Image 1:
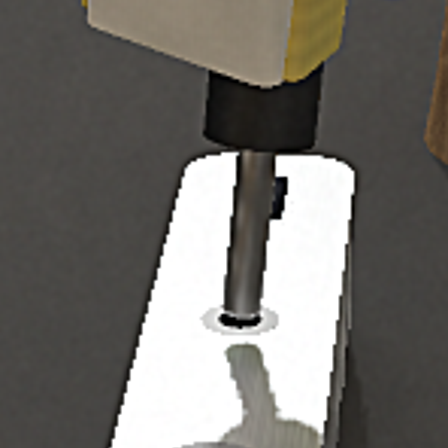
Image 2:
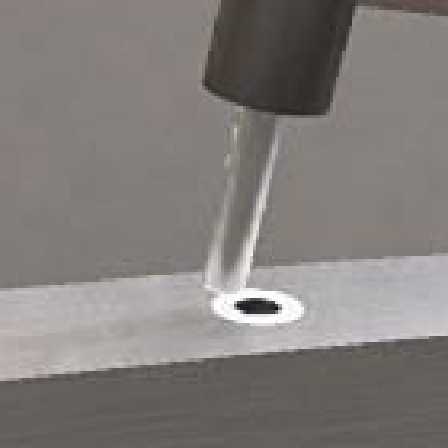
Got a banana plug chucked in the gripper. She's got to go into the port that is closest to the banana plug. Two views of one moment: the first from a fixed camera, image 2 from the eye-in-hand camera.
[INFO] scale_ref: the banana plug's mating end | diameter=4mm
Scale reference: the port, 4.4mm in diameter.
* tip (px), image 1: [240, 314]
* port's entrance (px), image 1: [240, 319]
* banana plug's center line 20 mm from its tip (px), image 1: [261, 118]
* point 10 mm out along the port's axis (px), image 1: [241, 228]
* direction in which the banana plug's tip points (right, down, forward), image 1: [-0.07, 0.94, 0.33]
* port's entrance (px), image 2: [257, 307]
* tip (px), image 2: [221, 287]
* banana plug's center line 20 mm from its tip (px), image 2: [271, 72]
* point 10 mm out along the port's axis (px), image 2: [263, 201]
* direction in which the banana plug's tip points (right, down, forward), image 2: [-0.24, 0.85, 0.47]
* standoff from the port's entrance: 2 mm
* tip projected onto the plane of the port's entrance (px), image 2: [220, 311]
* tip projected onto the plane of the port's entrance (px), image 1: [240, 335]

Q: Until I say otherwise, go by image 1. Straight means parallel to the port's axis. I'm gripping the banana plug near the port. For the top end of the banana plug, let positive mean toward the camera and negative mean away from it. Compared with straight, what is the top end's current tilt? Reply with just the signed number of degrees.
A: -8

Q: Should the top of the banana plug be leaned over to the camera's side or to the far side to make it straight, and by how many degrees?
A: To the camera's side, 8 degrees.

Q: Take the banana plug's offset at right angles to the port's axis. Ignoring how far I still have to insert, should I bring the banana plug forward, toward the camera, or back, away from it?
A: I should bring it back.

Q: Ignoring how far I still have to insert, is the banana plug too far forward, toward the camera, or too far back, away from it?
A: It's too far forward.

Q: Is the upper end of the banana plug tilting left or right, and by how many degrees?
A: Right, 5 degrees

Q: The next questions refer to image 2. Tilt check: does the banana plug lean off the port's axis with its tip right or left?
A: left

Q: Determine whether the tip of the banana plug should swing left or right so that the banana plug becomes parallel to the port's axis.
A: right

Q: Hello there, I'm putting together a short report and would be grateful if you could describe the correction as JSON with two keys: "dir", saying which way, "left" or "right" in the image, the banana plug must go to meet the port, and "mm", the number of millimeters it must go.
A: {"dir": "right", "mm": 3}
